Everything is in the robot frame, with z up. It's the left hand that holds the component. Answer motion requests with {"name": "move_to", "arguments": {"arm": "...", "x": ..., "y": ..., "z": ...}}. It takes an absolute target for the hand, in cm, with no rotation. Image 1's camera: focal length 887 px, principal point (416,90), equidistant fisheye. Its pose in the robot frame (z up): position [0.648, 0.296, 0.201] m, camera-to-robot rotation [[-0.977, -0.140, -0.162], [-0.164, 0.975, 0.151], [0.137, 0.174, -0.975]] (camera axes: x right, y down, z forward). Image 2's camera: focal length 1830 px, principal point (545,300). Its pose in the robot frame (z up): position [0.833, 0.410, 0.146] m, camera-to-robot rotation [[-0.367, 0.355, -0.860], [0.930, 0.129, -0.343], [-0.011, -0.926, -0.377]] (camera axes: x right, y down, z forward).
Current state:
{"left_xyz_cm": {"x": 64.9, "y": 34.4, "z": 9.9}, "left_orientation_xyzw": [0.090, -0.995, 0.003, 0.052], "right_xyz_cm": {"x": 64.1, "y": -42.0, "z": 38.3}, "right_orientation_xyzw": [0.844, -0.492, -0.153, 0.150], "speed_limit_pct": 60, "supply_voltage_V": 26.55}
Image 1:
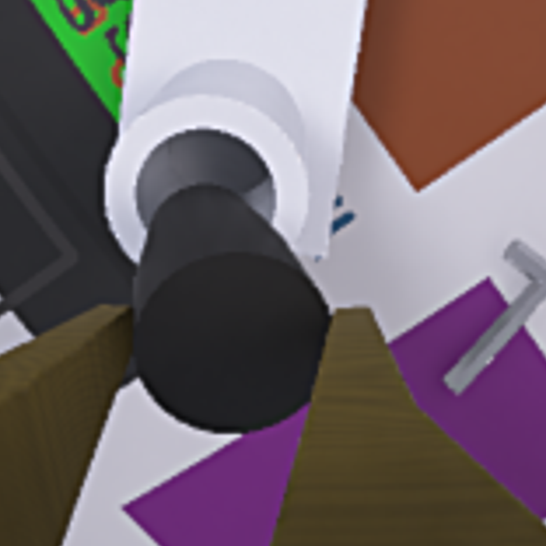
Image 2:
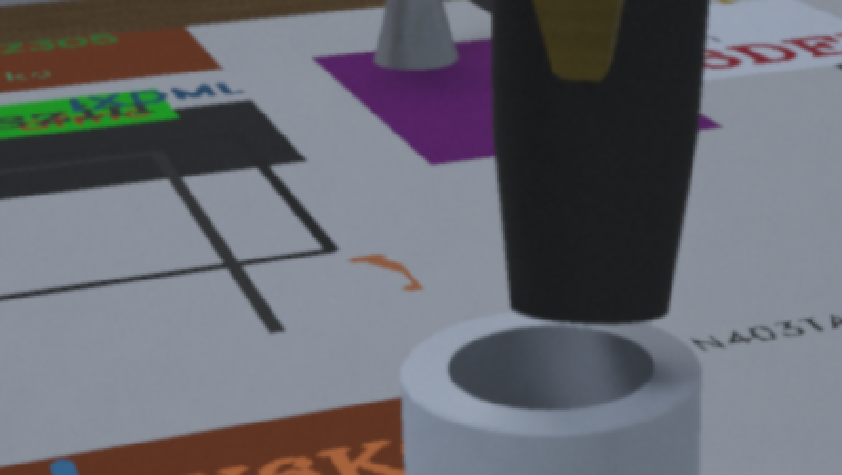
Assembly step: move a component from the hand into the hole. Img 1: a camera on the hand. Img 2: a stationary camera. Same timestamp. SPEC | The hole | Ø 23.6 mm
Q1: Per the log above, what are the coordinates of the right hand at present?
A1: {"x": 64.1, "y": -42.0, "z": 38.3}

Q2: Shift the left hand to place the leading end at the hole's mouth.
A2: {"name": "move_to", "arguments": {"arm": "left", "x": 65.0, "y": 34.0, "z": 9.2}}
